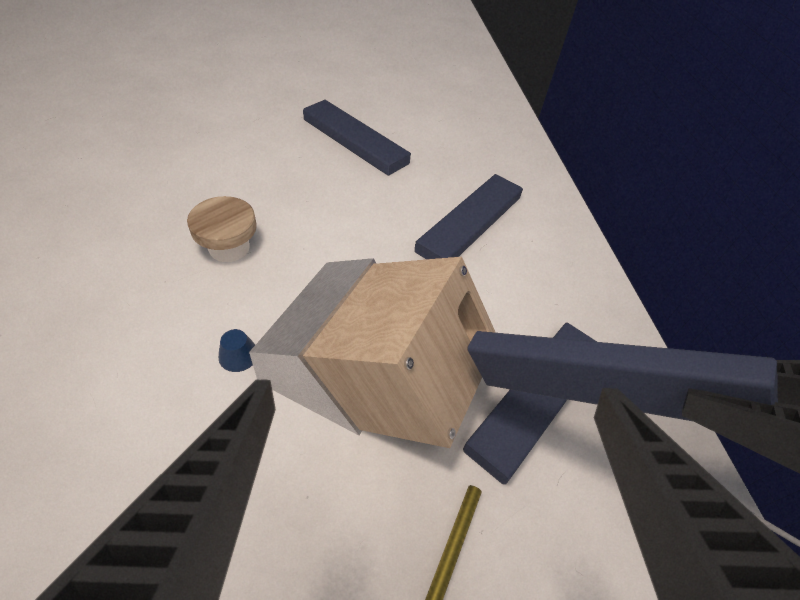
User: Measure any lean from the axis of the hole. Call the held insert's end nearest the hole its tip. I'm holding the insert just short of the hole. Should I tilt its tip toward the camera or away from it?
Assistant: Toward the camera.

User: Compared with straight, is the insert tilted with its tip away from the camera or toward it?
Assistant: It's tilted with its tip away from the camera.

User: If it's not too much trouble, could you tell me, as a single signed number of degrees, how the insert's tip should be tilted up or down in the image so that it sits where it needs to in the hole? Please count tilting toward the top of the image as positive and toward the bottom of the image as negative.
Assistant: -3.2°

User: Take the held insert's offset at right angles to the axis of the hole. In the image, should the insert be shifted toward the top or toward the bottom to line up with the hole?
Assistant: Toward the top

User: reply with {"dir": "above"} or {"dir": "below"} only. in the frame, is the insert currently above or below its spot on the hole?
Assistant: {"dir": "below"}

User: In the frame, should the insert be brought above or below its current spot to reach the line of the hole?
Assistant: Above

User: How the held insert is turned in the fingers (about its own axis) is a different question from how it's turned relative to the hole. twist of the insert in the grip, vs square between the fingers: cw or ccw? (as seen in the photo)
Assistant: ccw

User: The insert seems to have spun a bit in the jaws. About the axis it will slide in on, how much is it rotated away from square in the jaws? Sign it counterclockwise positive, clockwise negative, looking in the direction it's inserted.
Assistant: 20.7°

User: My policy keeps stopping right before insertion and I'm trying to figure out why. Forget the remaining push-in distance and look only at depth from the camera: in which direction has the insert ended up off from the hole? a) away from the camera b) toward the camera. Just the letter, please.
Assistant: b
